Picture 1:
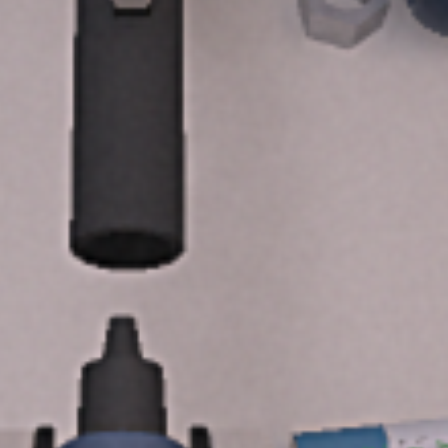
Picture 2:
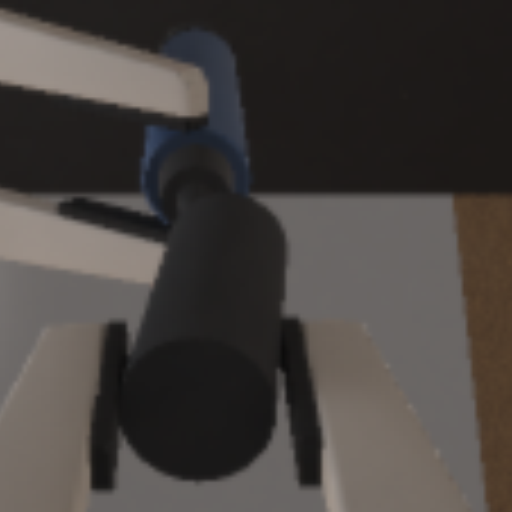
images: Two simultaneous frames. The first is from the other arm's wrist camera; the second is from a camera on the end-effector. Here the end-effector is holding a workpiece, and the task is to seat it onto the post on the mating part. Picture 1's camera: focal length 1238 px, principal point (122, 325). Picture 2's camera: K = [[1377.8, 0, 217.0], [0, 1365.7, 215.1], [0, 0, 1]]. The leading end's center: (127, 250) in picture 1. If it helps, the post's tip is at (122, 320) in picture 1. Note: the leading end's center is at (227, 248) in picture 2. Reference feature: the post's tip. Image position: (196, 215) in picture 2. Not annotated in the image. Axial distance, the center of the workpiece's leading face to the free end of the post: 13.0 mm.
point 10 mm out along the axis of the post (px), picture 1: (122, 255)
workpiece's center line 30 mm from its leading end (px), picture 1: (128, 66)
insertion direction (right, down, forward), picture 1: [0.00, 0.91, -0.41]
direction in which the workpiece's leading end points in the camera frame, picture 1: [-0.01, 0.94, -0.33]
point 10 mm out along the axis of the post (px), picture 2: (196, 237)
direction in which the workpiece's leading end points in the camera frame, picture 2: [0.07, -0.31, 0.95]
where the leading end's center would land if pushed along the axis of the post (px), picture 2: (225, 220)
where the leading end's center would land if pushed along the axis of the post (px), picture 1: (127, 333)

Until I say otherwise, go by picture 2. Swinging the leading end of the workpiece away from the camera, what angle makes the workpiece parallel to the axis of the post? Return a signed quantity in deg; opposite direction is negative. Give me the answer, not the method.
0

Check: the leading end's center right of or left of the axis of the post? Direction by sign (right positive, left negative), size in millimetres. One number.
4.3

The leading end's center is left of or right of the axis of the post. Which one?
right

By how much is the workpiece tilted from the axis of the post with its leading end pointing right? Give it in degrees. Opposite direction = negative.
5

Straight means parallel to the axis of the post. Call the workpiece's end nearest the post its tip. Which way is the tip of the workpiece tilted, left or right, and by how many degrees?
Right, 5 degrees

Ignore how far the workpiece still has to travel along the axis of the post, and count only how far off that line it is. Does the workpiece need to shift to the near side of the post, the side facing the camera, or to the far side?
near

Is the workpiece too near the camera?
No

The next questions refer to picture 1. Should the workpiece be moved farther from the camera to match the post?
No
